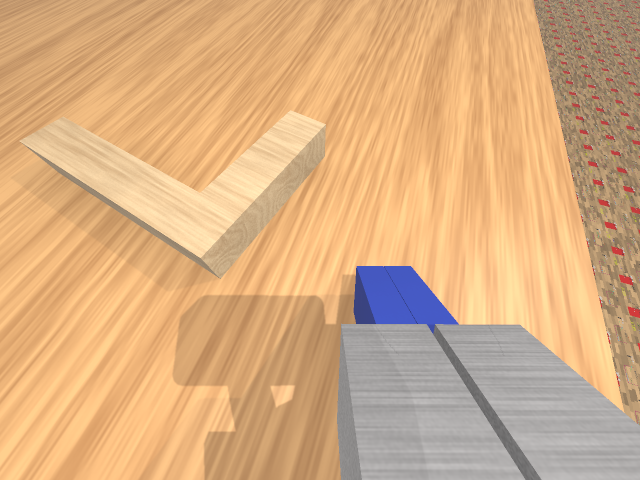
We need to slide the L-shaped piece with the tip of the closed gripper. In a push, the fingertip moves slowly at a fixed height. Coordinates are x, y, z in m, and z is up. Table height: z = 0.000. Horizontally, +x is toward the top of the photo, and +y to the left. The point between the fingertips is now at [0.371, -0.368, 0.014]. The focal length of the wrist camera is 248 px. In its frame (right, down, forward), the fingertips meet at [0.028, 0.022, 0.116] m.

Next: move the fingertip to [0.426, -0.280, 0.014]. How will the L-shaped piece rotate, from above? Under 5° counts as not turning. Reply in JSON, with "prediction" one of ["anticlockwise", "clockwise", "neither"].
{"prediction": "neither"}

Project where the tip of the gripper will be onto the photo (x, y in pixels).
[214, 195]

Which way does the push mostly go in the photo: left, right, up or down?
left

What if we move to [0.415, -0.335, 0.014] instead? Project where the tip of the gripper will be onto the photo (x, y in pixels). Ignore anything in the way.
[311, 211]

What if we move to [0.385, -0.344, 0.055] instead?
[332, 212]

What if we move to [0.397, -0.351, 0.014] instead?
[340, 240]
